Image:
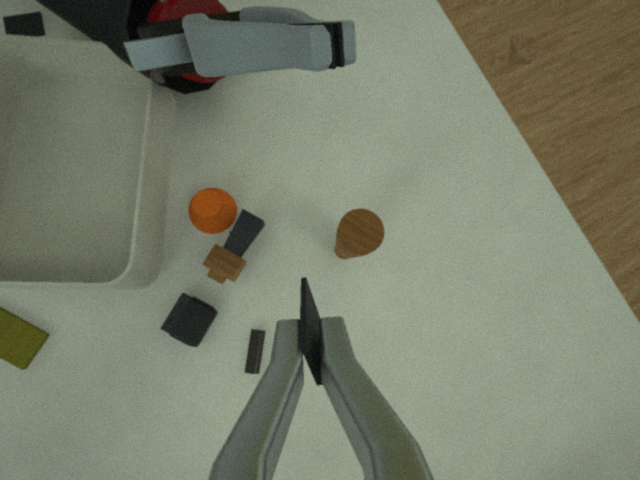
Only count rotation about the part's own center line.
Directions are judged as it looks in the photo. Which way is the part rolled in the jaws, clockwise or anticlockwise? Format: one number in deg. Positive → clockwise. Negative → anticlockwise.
-13
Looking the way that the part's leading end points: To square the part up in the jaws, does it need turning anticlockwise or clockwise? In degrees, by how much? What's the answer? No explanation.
13° clockwise
